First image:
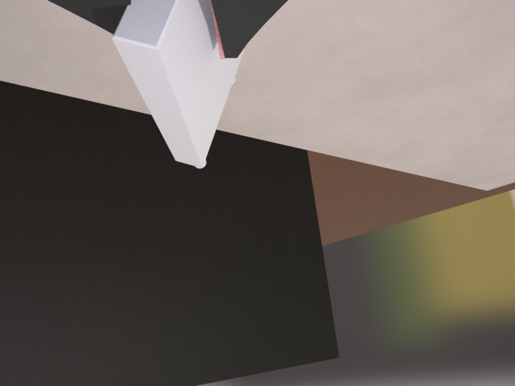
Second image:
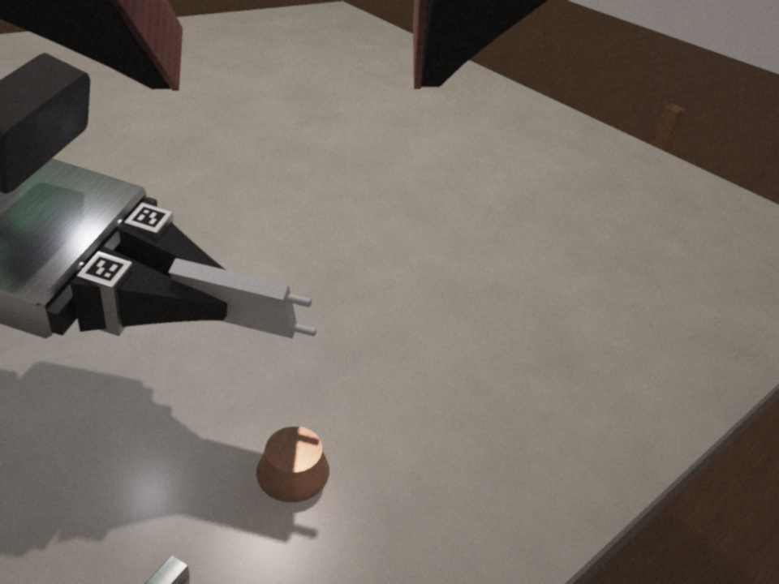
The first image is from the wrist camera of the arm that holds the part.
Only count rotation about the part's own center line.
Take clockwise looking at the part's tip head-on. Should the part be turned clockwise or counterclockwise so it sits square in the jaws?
clockwise

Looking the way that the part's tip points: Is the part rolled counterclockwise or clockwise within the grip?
clockwise
